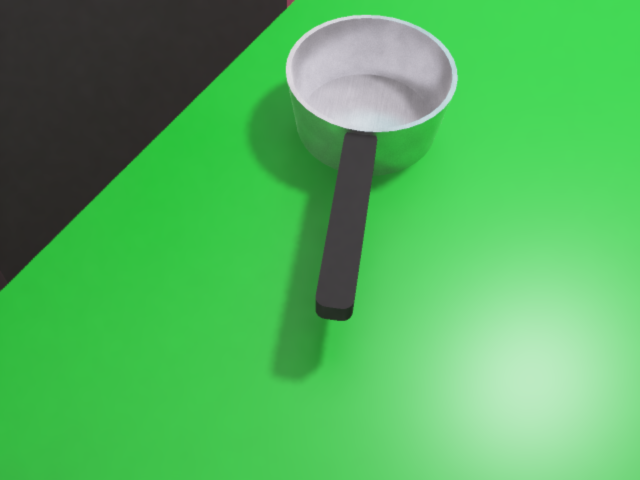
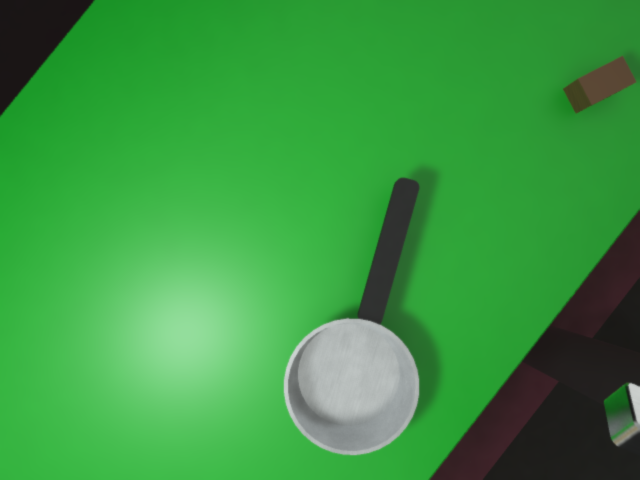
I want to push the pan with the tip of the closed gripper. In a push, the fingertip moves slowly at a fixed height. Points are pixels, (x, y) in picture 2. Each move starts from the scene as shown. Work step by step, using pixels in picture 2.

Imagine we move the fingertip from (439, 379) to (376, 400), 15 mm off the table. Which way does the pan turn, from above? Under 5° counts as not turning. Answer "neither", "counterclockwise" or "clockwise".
Center of mass: (352, 367)
Looking along the push, its line passes 38 mm left of the center of mass.
Pushing on the left turns it clockwise.
Answer: clockwise

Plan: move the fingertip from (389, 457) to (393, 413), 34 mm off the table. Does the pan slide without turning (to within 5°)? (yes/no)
Center of mass: (352, 367)
Looking along the push, its line passes 41 mm right of the center of mass.
Pushing on the right turns it counterclockwise.
Answer: no

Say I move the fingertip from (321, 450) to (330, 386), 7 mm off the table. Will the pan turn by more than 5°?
Center of mass: (352, 367)
Looking along the push, its line passes 17 mm left of the center of mass.
Pushing on the left turns it clockwise.
Answer: Yes.

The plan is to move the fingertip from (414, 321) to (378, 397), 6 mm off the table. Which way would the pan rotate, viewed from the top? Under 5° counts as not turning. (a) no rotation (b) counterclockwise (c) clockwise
Center of mass: (352, 367)
Looking along the push, its line passes 37 mm left of the center of mass.
Pushing on the left turns it clockwise.
Answer: c

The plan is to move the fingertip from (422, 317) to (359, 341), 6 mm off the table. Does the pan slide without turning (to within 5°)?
Center of mass: (352, 367)
Looking along the push, its line passes 18 mm right of the center of mass.
Pushing on the right turns it counterclockwise.
Answer: No

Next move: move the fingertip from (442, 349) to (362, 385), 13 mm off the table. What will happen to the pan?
Center of mass: (352, 367)
Looking along the push, its line passes 21 mm left of the center of mass.
Pushing on the left turns it clockwise.
Answer: It slides, and turns clockwise by about 30° (seen from above).
